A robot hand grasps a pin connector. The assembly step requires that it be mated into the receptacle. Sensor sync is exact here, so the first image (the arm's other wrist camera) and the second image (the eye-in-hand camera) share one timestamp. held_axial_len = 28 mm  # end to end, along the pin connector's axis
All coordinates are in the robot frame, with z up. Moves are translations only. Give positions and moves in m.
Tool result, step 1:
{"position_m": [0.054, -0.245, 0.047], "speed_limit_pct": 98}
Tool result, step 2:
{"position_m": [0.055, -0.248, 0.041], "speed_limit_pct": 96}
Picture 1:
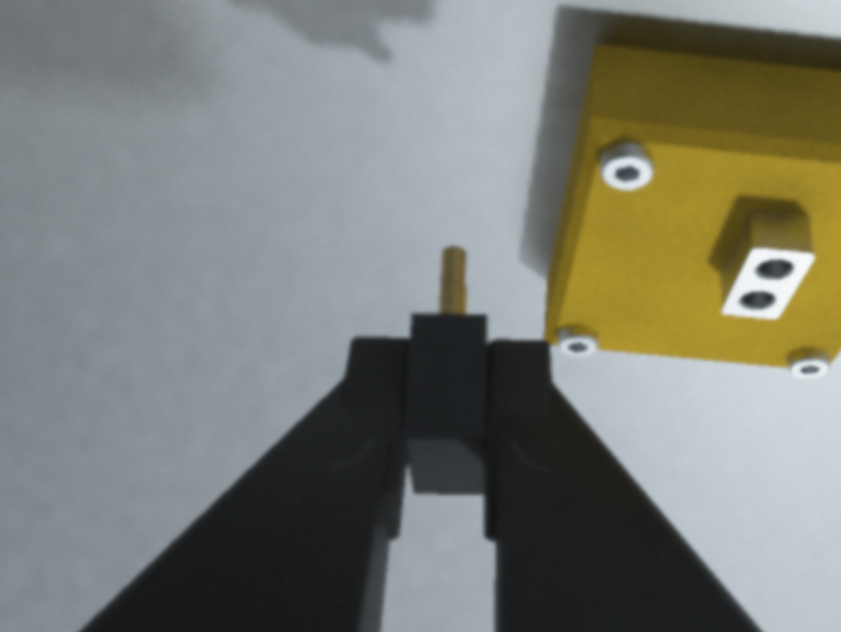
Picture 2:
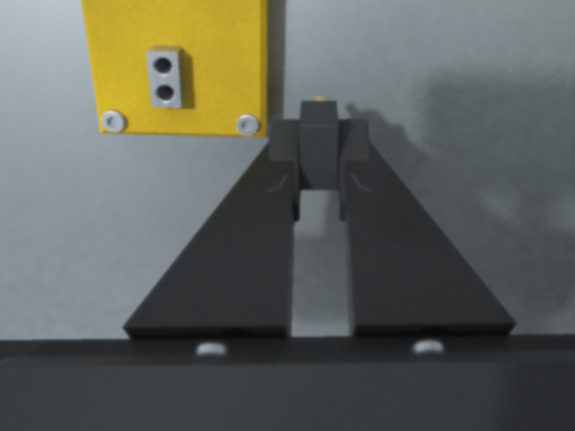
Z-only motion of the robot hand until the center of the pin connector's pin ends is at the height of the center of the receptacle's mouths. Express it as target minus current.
[0.000, 0.000, -0.007]
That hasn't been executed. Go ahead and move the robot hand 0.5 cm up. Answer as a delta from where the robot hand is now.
[0.000, 0.000, 0.005]
